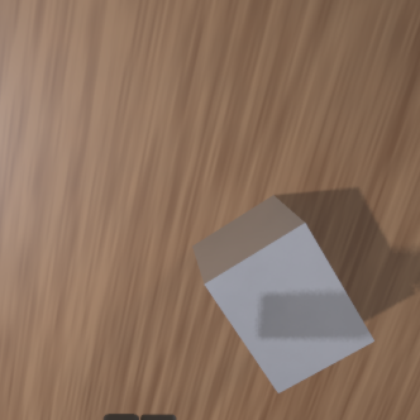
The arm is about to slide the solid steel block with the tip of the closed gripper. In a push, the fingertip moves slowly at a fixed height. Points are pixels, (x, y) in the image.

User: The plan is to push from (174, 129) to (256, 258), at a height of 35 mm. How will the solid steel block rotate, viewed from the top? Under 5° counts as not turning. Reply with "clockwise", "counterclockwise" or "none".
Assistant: none
